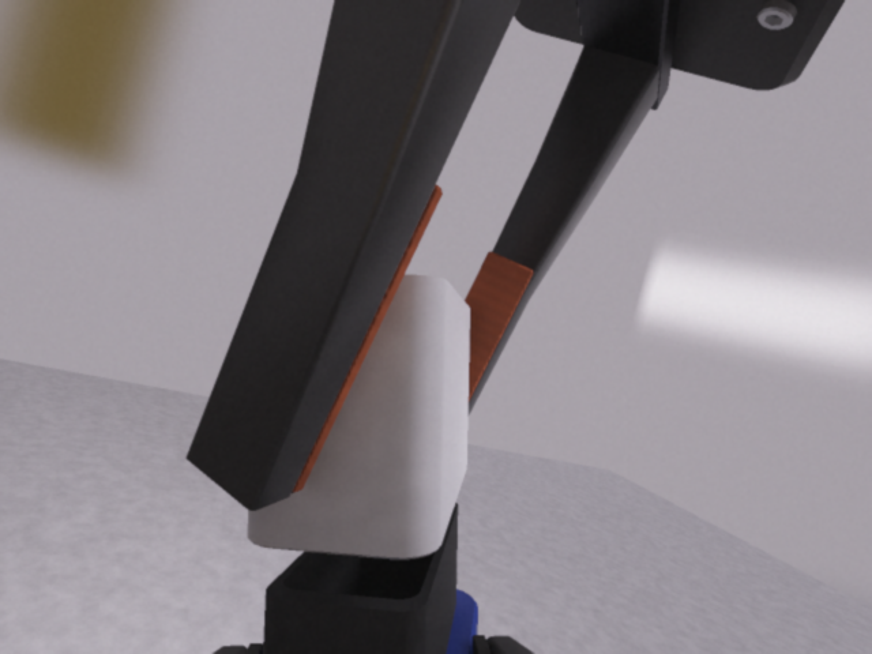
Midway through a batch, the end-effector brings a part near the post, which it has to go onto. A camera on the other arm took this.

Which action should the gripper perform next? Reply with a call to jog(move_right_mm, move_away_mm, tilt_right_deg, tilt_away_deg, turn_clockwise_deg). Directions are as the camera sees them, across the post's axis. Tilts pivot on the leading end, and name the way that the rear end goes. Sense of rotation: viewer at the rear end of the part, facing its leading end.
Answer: jog(0.4, 0.3, 0, 0, 0)
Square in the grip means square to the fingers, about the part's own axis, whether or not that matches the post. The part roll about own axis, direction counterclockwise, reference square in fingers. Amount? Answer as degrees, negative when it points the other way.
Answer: 13
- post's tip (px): (384, 536)
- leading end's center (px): (382, 494)
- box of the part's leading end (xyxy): [230, 458, 468, 564]
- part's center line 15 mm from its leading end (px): (385, 394)
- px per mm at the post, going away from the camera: 2.4
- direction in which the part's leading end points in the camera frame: [-0.02, 1.00, -0.06]
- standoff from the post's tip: 6.3 mm
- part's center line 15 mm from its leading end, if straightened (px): (385, 394)
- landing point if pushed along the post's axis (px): (381, 537)
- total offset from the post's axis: 0.5 mm
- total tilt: 0 degrees
